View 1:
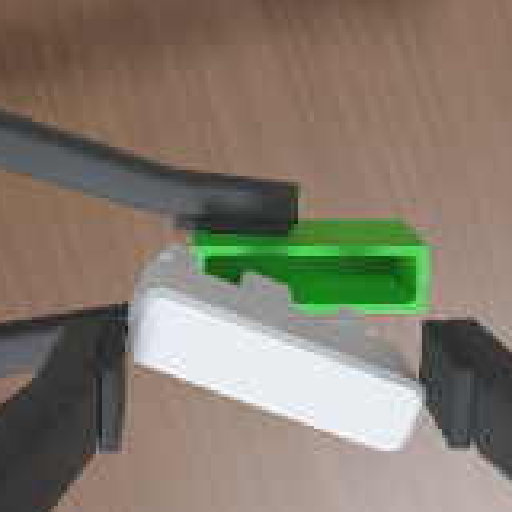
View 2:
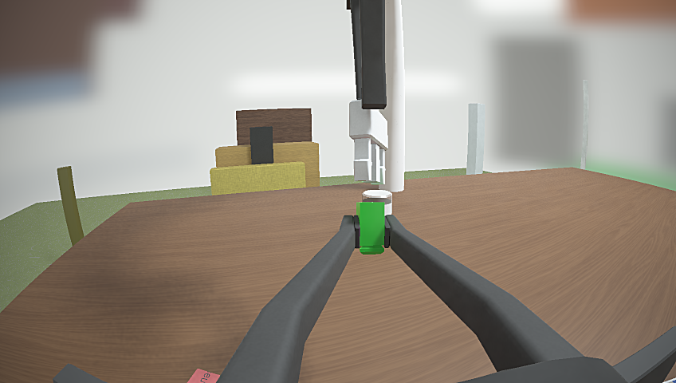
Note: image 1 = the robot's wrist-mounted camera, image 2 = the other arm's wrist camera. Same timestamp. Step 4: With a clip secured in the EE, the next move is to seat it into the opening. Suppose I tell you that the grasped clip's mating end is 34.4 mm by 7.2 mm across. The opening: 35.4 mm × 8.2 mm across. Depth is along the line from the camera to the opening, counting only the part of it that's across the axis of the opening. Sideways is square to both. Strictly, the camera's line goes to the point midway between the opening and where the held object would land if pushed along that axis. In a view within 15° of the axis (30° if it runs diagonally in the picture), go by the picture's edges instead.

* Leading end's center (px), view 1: [258, 297]
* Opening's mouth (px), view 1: [311, 279]
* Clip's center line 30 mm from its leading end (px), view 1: [274, 359]
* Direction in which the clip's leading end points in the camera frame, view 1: [0.04, -0.19, 0.98]
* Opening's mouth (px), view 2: [368, 202]
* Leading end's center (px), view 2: [371, 182]
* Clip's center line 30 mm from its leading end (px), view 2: [370, 123]
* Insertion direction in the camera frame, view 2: [0.00, 1.00, -0.05]
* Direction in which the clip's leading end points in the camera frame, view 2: [0.00, 1.00, -0.05]
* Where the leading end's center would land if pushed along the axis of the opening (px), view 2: [371, 202]
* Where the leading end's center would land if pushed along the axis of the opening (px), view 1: [254, 282]

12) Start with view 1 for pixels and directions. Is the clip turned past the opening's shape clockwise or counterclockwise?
clockwise

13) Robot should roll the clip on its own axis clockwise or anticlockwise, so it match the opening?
anticlockwise

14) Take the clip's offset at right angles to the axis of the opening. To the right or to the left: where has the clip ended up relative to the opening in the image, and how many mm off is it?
To the left, 8.8 mm

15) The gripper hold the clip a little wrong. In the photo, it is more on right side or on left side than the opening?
Left side

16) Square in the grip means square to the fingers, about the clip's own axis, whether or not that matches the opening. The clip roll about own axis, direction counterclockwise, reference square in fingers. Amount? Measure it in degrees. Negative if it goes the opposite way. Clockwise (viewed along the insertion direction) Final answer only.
-21
